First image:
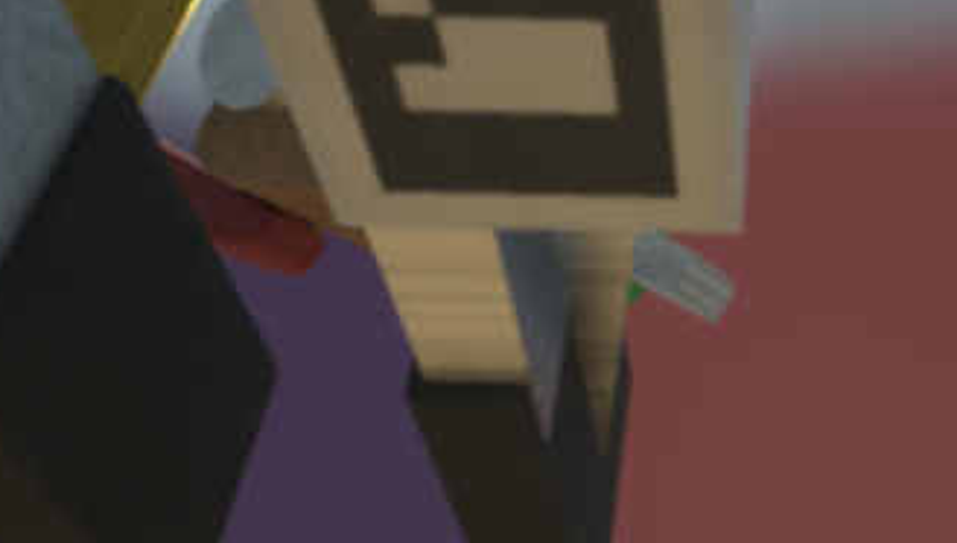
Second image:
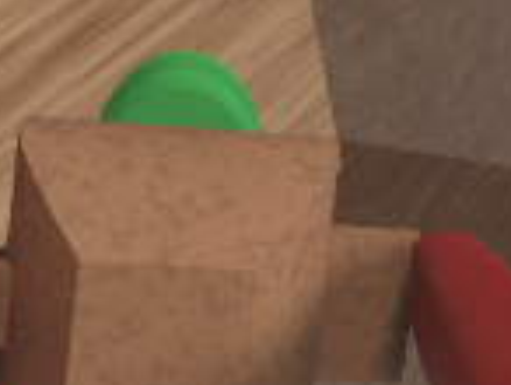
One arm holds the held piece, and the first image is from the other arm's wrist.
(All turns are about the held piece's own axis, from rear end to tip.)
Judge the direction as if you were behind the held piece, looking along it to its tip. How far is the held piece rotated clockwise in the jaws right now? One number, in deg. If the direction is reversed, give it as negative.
5
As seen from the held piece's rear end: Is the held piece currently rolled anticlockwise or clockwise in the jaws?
Clockwise
